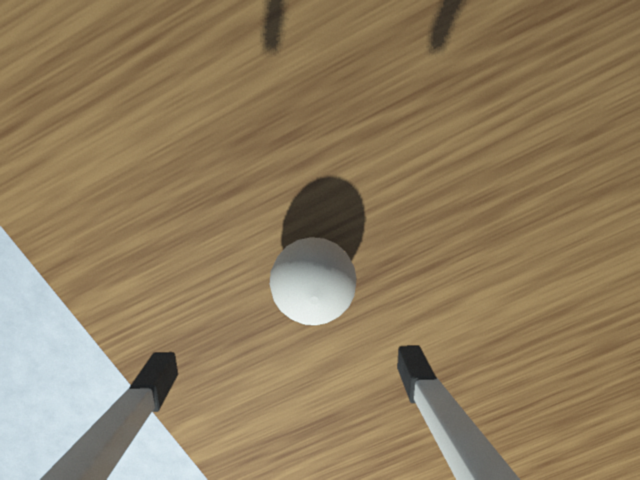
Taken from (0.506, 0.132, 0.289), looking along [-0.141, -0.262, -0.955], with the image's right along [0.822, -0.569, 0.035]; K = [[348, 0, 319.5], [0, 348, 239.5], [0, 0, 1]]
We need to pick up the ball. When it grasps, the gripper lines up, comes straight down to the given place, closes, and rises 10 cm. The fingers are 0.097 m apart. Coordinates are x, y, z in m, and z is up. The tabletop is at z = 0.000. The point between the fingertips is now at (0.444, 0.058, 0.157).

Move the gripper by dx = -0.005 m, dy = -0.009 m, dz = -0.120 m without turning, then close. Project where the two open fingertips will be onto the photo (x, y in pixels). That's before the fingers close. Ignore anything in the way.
(235, 276) and (359, 273)

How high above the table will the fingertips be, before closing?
0.037 m

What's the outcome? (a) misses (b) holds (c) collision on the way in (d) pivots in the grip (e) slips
b

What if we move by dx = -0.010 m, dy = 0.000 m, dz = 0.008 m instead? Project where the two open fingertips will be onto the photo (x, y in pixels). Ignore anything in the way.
(151, 388) and (381, 381)

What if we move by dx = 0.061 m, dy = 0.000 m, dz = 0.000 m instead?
(290, 289) and (521, 283)

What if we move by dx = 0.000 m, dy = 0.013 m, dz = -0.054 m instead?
(195, 287) and (362, 284)

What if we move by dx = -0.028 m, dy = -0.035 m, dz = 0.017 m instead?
(170, 476) and (393, 468)

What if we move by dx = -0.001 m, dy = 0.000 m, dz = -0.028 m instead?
(194, 330) and (381, 325)

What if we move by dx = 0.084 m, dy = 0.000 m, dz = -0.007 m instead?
(335, 252) and (559, 248)

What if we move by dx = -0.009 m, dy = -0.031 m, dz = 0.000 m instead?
(206, 419) and (413, 412)

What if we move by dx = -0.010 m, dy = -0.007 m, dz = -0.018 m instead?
(183, 361) and (378, 355)
